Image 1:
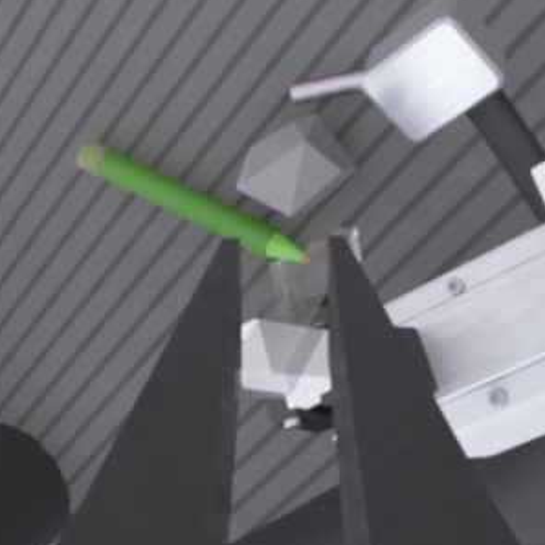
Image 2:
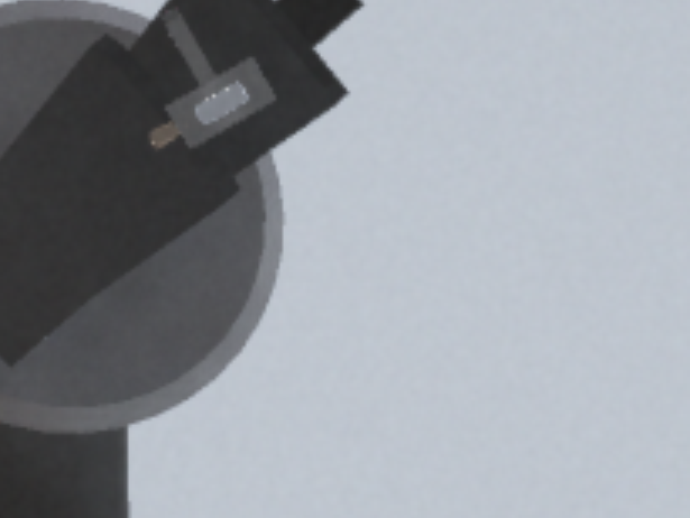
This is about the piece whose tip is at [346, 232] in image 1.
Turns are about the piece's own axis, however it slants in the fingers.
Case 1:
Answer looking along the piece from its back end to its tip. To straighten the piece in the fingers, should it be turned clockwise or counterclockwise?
Clockwise
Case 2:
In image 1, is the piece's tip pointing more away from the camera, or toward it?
Away
